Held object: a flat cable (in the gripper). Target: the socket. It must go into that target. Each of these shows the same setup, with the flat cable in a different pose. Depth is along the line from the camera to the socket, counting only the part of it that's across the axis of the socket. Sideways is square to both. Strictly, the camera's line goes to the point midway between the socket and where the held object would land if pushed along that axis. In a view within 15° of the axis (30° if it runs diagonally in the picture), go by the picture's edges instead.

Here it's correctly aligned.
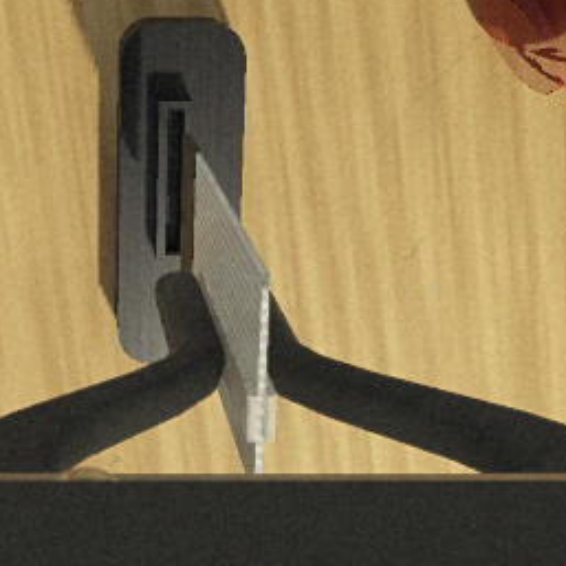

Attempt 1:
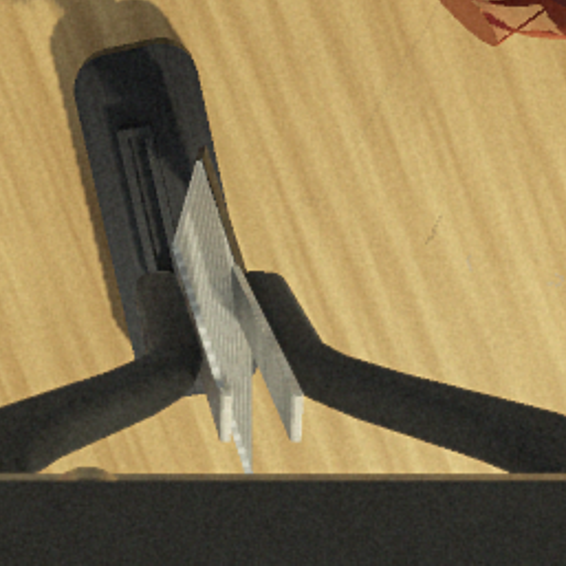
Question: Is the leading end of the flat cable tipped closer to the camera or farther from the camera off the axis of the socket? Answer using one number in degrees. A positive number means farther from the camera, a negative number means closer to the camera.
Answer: 3
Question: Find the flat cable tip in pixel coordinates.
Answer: [226, 219]
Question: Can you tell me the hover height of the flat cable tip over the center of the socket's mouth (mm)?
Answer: 7.8

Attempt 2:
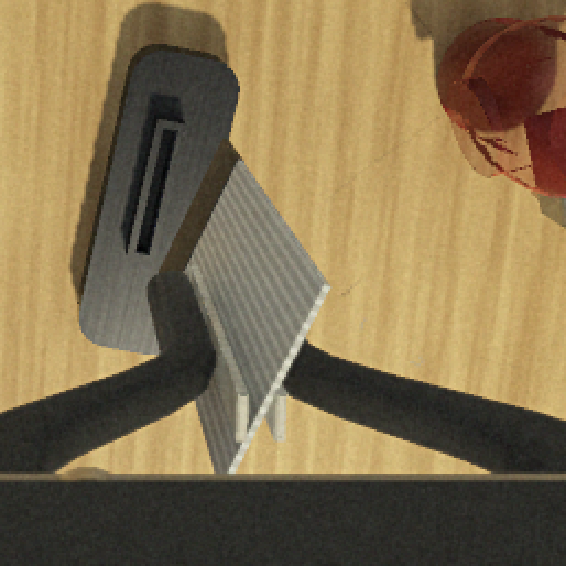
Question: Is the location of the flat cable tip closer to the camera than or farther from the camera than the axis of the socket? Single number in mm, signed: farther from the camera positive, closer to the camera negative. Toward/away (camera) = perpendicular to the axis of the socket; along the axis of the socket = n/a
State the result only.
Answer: -6.7
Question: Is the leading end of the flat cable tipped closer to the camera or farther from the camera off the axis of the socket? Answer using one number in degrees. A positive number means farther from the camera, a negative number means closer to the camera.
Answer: 0
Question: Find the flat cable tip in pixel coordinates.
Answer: [193, 207]
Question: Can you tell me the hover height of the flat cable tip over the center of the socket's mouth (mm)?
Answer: 28.9

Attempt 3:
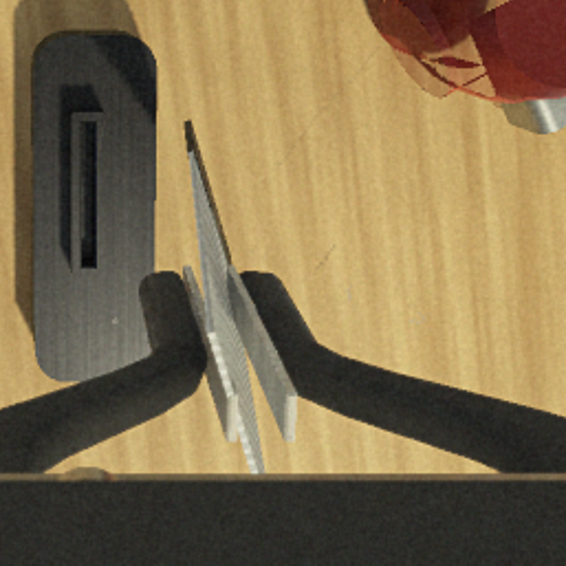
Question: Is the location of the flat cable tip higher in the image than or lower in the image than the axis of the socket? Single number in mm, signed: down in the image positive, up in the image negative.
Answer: -4.3
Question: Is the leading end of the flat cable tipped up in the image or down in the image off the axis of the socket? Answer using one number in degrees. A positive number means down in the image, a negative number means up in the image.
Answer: -11
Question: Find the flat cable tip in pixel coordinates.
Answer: [207, 189]
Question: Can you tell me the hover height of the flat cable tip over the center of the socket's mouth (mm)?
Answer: 12.6

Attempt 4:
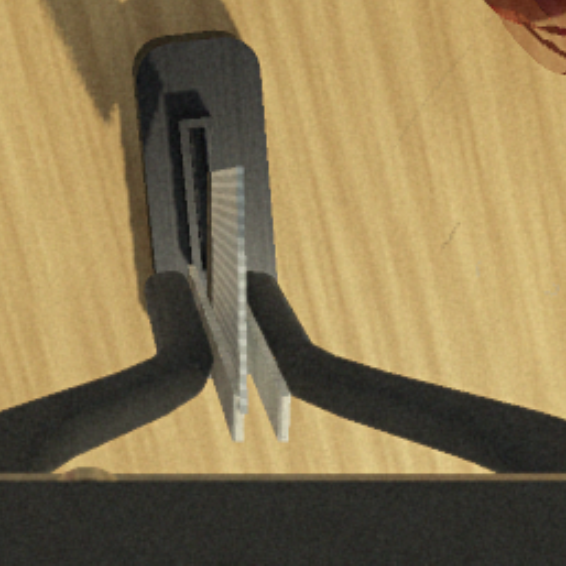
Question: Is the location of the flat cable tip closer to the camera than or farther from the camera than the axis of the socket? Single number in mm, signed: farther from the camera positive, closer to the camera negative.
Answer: 2.8
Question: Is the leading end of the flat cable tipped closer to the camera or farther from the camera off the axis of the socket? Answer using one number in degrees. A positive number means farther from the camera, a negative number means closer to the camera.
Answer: 20
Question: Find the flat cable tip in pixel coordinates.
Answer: [209, 250]
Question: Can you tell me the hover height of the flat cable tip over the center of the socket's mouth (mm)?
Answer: 11.6

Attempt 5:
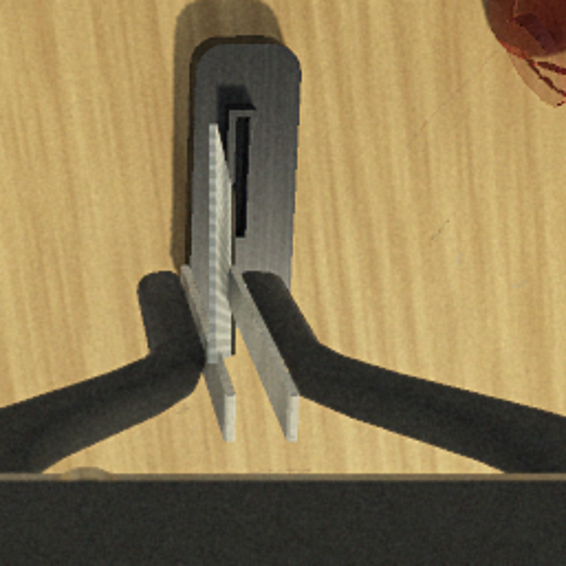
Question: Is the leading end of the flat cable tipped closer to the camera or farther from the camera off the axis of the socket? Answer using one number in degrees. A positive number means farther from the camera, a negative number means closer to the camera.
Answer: 33
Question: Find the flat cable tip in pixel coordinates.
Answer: [231, 272]
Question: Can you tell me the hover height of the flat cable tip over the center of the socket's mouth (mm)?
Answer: 38.1

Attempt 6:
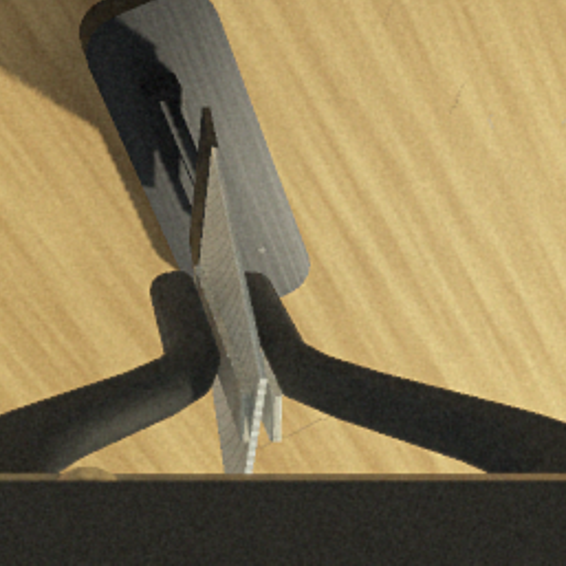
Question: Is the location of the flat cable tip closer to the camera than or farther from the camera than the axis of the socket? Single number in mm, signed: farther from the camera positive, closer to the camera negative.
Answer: -0.4
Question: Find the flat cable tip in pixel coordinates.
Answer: [199, 175]
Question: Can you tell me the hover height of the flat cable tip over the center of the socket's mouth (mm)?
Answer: 3.5
